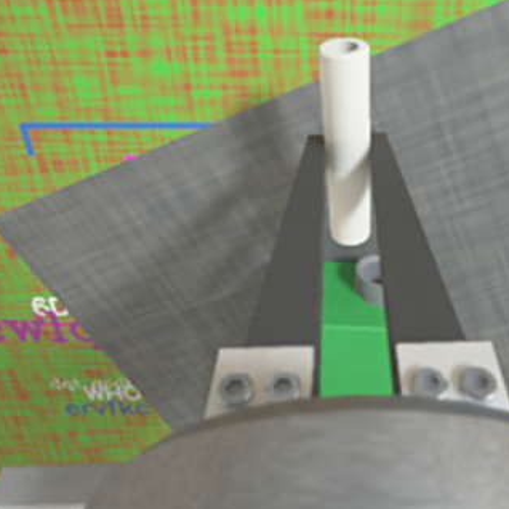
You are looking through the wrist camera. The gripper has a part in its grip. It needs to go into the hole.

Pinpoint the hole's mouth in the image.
(381, 269)

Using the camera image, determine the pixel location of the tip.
(350, 230)

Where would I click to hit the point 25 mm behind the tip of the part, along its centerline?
(348, 177)

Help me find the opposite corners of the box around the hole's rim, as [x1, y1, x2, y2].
[362, 258, 399, 282]

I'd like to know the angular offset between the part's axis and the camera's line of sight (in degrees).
45

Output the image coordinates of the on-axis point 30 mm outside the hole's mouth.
(389, 205)

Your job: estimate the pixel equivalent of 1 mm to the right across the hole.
2.5

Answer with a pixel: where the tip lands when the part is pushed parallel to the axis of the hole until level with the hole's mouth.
(346, 279)

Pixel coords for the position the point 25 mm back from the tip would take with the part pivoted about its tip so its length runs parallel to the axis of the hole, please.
(355, 170)

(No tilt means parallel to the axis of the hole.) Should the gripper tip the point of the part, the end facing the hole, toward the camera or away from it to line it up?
Toward the camera

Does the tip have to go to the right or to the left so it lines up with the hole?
Right

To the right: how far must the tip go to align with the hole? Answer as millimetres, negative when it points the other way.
13

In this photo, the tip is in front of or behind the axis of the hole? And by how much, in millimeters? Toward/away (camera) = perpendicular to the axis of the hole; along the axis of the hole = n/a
8 mm in front

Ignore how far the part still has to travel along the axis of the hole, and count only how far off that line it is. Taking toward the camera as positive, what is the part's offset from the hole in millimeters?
8 mm

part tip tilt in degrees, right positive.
5

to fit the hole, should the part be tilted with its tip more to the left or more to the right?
left
